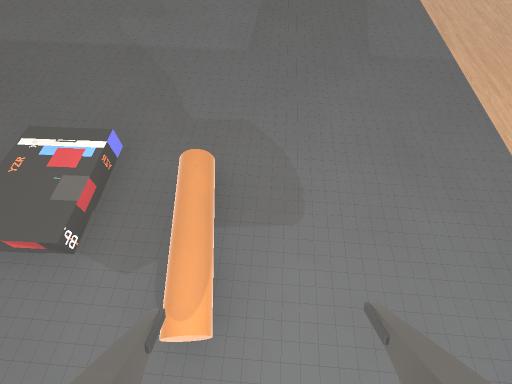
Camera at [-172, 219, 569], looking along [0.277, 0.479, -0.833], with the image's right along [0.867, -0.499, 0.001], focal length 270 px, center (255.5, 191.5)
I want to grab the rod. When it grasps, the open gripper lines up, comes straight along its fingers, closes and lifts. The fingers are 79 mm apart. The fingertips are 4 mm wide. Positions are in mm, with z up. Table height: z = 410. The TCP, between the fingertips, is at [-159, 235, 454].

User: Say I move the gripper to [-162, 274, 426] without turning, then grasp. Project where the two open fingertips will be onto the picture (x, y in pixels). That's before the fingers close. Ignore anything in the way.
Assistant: [150, 257] and [294, 253]

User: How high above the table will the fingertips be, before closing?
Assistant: 16 mm

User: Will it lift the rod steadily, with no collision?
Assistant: Yes

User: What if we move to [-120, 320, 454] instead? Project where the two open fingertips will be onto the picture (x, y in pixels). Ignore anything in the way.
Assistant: [180, 140] and [314, 138]

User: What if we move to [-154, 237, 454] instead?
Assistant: [176, 302] and [370, 296]

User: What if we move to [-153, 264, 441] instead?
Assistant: [164, 256] and [324, 252]

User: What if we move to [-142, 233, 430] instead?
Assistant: [213, 307] and [375, 302]

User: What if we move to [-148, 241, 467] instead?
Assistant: [179, 277] and [387, 270]

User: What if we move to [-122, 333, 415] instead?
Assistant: [183, 169] and [291, 167]
